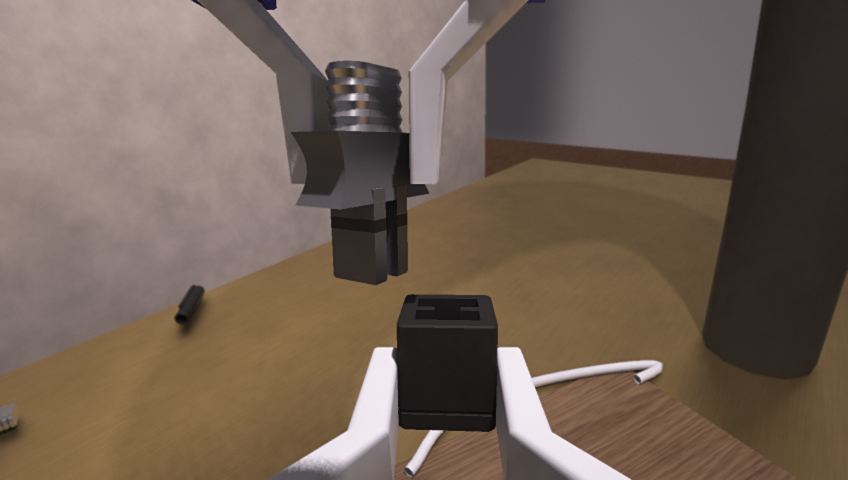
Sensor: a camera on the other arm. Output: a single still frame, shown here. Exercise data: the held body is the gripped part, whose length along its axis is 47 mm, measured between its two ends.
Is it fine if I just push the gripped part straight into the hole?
Not yet. Twist the gripped part 28° anticlockwise, as seen from its tail end. Move the gripped part 17.7 mm to the right and 5.9 mm toward the viewer. Then slide it straight in.

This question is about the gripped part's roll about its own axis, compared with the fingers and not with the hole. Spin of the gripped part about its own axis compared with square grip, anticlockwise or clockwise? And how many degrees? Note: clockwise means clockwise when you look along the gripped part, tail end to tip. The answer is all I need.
Clockwise, 28°

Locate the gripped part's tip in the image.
[371, 275]

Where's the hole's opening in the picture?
[447, 308]

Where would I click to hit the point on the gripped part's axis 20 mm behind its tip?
[369, 191]

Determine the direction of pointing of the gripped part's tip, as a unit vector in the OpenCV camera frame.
[0.01, 0.98, 0.20]

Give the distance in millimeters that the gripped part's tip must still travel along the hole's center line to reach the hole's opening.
6.6 mm

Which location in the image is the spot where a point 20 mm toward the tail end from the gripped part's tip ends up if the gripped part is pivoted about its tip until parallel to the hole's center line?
[369, 191]

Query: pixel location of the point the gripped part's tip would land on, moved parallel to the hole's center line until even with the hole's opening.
[372, 301]
